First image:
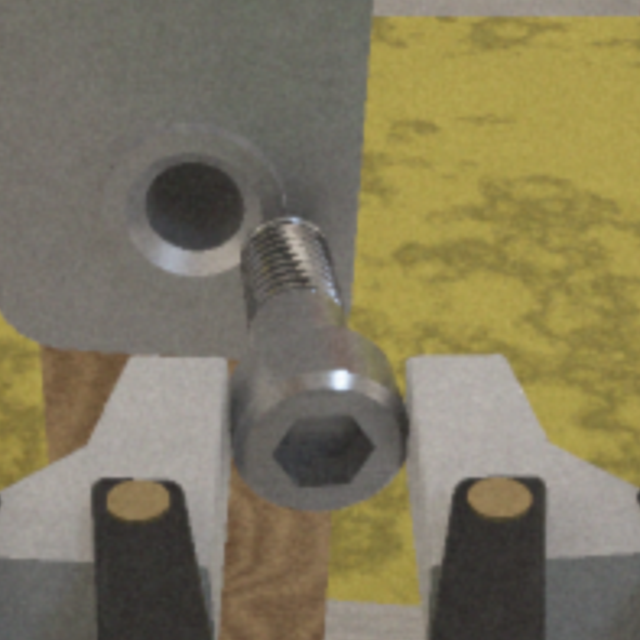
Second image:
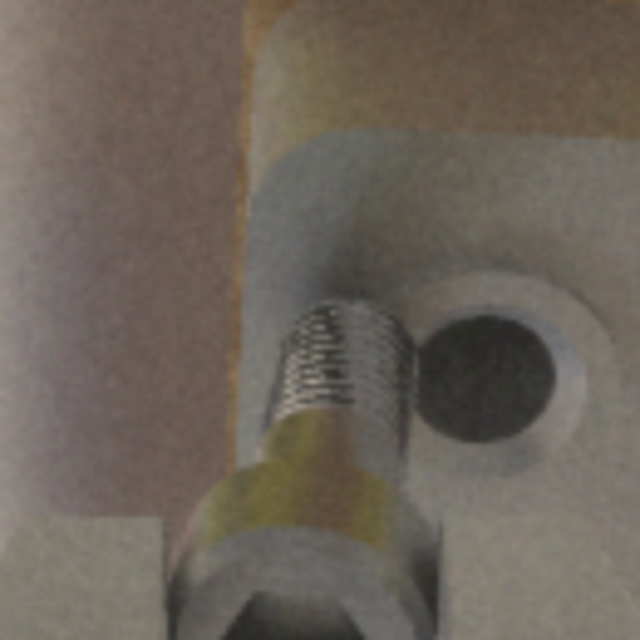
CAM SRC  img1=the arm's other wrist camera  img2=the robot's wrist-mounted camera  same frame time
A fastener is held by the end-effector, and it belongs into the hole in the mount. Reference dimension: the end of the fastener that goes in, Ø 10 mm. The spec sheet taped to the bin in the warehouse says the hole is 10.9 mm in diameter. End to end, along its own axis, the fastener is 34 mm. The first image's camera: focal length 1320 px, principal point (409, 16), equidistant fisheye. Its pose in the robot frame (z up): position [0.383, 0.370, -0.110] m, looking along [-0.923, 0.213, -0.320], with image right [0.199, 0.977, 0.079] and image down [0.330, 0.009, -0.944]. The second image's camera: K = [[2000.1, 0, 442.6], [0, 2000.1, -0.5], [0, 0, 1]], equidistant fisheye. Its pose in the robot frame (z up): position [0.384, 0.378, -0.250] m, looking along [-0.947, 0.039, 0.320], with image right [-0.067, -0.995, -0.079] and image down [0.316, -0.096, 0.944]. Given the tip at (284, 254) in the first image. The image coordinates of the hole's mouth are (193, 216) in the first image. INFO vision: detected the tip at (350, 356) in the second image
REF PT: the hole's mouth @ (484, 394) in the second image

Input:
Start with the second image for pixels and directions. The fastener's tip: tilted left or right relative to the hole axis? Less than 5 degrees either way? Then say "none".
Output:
right
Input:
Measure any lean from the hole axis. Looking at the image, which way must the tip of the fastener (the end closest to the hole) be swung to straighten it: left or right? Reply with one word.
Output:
left
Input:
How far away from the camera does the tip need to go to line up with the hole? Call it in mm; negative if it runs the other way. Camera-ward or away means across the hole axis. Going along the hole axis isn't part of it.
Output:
+5.1
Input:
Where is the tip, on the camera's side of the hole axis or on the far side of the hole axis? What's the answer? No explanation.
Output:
camera's side
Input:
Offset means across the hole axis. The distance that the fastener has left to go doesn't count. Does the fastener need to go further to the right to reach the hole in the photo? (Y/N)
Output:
Y
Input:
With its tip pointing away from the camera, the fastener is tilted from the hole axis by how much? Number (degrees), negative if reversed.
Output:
+1
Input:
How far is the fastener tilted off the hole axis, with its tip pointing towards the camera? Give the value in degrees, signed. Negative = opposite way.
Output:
-1
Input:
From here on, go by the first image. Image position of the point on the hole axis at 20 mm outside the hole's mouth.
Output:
(175, 314)
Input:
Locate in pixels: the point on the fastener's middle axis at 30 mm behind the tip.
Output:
(317, 420)
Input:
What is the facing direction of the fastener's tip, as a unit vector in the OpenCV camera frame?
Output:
[-0.18, -0.33, 0.93]
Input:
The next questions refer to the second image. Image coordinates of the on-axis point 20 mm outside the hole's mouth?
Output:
(510, 550)
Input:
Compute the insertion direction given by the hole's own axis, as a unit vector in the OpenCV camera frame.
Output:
[-0.07, -0.33, 0.94]
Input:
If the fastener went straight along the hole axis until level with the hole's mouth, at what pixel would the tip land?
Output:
(349, 347)
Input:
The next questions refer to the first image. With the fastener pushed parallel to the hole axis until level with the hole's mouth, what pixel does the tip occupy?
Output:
(284, 249)
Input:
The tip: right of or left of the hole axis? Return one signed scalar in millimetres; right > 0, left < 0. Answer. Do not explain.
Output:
+10.2
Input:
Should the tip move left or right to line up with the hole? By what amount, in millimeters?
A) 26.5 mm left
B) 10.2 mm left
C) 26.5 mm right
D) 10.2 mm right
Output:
B
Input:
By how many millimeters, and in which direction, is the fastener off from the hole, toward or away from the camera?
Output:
2.8 mm away from the camera
